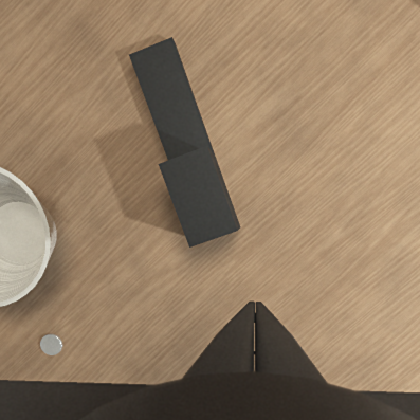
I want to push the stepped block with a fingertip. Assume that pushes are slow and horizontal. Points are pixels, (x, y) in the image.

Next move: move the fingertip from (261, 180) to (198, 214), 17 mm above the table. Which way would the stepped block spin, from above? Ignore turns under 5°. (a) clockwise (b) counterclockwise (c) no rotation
a
